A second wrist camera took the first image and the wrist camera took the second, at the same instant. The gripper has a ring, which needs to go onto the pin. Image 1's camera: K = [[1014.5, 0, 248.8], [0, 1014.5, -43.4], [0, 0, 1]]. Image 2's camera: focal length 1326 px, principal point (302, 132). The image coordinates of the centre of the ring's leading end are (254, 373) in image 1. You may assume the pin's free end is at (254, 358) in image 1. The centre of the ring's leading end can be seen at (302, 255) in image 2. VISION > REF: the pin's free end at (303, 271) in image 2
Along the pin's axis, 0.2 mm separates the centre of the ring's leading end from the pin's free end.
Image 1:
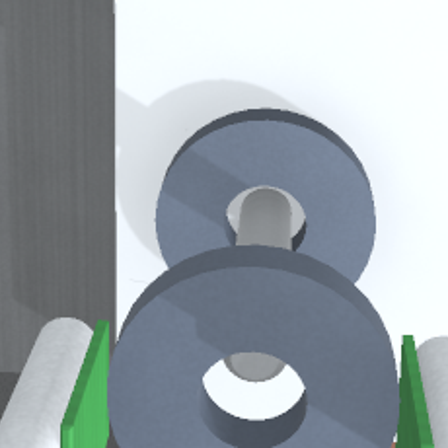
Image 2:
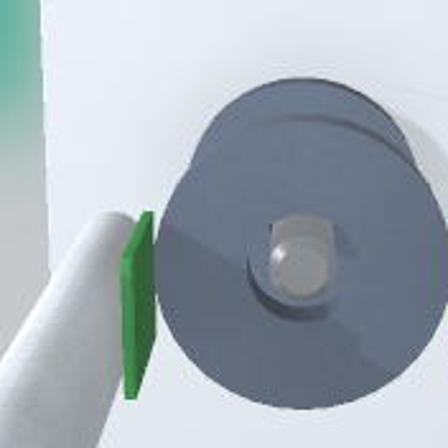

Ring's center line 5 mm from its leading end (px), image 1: (252, 395)
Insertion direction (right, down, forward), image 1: [0.05, -0.21, 0.98]
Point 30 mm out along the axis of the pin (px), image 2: (303, 347)
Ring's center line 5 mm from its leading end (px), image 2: (302, 266)
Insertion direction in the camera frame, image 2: [0.00, -0.19, 0.98]
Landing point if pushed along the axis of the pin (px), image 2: (302, 255)
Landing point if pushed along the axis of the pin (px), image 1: (254, 372)
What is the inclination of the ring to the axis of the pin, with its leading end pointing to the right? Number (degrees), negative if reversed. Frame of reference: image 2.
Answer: 0.0
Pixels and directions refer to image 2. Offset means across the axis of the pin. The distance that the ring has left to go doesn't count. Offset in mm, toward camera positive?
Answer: 2.3 mm
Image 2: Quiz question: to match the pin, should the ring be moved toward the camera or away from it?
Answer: Away from it
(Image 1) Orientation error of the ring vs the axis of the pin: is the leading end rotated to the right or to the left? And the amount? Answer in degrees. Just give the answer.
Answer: 0.0°
